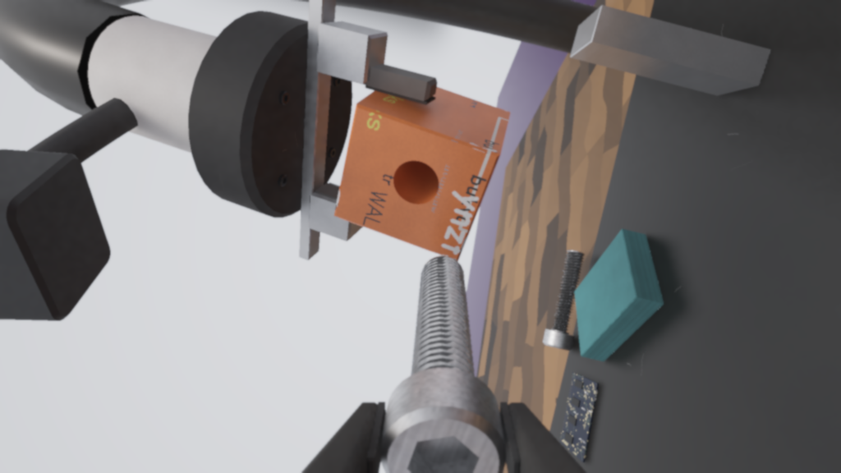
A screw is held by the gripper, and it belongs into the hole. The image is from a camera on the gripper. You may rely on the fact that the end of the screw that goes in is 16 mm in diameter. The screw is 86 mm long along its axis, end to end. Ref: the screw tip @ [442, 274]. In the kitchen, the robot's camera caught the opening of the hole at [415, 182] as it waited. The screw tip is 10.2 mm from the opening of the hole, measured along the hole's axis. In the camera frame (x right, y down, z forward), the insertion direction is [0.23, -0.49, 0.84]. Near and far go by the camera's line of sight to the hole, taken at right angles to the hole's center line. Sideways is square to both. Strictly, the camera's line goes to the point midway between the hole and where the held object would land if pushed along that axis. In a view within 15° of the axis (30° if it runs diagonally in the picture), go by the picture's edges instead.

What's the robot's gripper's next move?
Tilt the screw's rear end 6.5° left and 12.6° away from the camera, pivoting on its tip. Shift the screw 22 mm left and 25 mm toward the camera. Then slide it straight in.
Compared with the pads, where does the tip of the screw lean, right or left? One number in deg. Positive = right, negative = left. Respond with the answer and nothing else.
0.4
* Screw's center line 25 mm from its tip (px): [442, 308]
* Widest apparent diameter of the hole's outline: 47 px
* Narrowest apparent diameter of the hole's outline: 42 px
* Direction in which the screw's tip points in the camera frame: [0.04, -0.35, 0.94]
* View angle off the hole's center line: 26.9°
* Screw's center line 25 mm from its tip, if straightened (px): [427, 317]
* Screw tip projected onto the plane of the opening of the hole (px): [447, 259]
